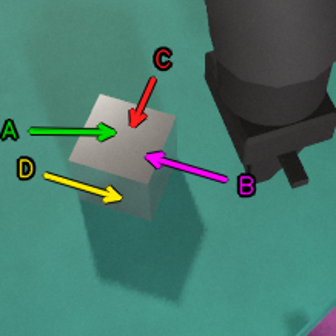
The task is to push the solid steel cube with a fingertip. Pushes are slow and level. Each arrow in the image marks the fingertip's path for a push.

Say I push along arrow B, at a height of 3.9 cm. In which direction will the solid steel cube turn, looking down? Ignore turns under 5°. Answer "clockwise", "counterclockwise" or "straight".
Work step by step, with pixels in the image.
The push goes from (225, 179) to (148, 156).
In the image, it goes mostly left.
The center of mass is at (126, 158). Projected to the push's height, it's at (125, 150).
The push's line passes through the center of mass.
Pushing left, through the center of mass, slides it with almost no turn.
Answer: straight
